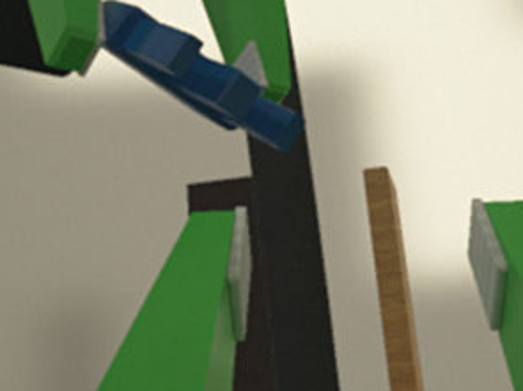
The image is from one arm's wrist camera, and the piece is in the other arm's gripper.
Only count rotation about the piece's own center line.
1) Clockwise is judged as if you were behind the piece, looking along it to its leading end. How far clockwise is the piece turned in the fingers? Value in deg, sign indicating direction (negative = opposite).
-19
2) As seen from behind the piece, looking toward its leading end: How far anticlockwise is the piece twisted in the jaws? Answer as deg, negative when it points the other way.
19
